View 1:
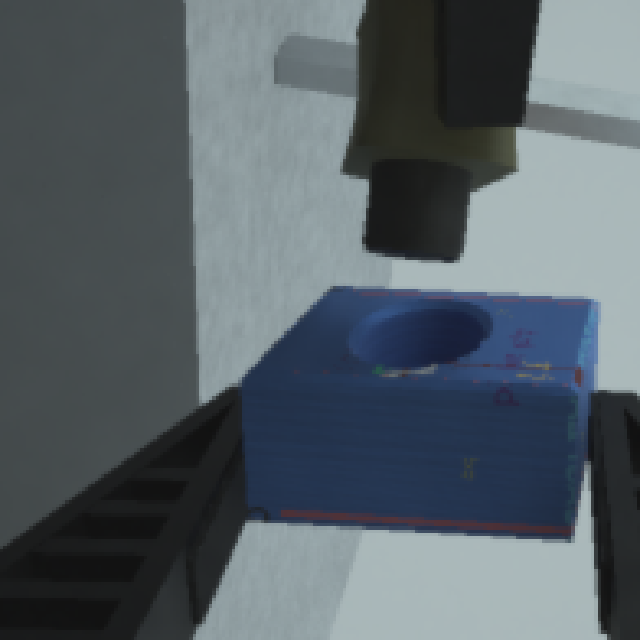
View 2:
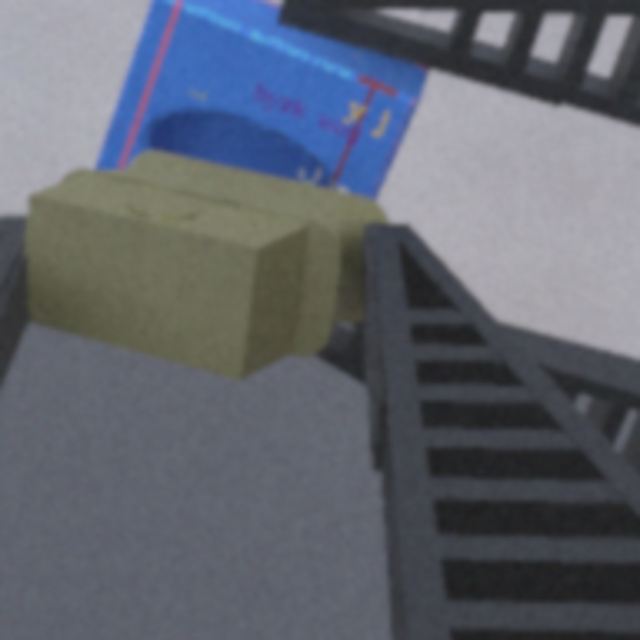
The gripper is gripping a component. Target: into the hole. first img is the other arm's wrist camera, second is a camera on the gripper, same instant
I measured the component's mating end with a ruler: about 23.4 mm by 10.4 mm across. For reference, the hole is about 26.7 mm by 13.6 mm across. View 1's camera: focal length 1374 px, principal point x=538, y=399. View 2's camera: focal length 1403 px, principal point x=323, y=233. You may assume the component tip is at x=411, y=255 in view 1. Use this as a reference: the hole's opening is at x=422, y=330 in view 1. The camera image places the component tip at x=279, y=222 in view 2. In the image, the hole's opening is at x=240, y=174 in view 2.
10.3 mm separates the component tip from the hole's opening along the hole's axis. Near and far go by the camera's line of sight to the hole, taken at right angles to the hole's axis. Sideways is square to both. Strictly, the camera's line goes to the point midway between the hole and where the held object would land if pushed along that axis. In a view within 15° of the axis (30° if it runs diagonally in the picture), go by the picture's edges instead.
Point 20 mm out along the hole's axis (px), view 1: x=422, y=152
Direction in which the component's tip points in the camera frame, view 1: [-0.12, 0.99, 0.05]
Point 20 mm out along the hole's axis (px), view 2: x=207, y=228
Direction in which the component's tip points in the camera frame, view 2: [0.37, -0.18, 0.91]
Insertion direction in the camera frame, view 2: [0.15, -0.37, 0.92]
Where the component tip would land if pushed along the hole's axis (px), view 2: x=292, y=194
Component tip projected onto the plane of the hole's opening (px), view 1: x=411, y=349
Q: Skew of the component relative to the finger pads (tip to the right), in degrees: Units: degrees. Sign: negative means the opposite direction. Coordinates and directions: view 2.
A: 22
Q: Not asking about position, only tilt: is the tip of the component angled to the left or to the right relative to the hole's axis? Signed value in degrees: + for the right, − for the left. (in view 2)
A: 17
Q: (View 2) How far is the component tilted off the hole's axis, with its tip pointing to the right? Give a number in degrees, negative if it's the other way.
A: 17
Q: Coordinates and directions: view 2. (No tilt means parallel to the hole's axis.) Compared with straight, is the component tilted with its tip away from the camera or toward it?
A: It's tilted with its tip away from the camera.
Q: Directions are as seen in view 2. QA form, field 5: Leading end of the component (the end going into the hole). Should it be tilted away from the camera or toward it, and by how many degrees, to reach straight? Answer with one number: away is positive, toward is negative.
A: -2°
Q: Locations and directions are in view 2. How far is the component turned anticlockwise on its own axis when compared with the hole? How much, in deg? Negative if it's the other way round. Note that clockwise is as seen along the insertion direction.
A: 16
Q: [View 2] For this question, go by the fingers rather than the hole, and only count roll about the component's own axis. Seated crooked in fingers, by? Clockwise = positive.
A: +7°
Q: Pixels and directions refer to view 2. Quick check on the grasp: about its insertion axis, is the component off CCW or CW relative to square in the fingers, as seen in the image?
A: CW
